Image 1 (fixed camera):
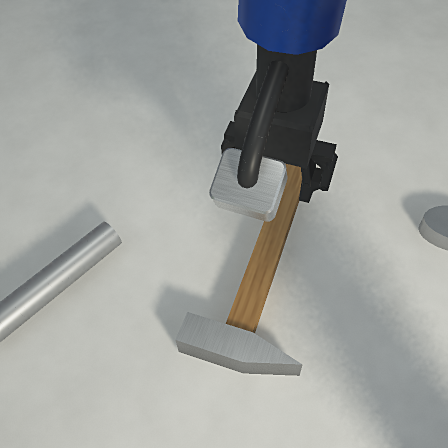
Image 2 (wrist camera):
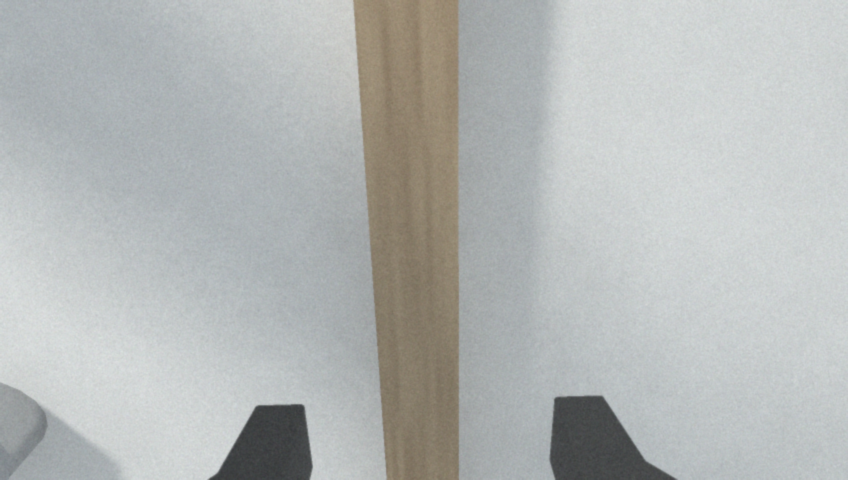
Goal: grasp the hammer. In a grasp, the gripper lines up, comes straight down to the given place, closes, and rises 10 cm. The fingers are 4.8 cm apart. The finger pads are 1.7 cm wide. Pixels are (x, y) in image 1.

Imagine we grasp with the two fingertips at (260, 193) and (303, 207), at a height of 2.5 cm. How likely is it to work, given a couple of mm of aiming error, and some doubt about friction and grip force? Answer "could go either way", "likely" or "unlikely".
unlikely
